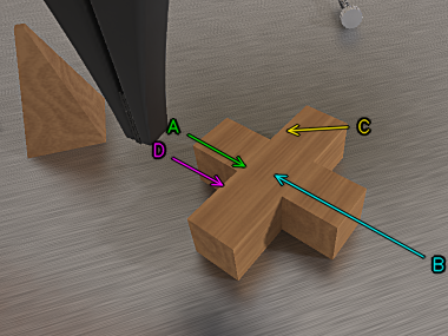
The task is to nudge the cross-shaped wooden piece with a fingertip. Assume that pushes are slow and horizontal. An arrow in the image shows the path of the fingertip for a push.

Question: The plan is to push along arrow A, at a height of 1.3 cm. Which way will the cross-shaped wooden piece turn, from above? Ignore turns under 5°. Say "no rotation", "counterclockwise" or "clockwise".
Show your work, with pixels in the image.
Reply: The push goes from (188, 134) to (244, 165).
In the image, it goes mostly right.
The center of mass is at (276, 183).
The push's line passes through the center of mass.
Pushing right, through the center of mass, slides it with almost no turn.
Answer: no rotation
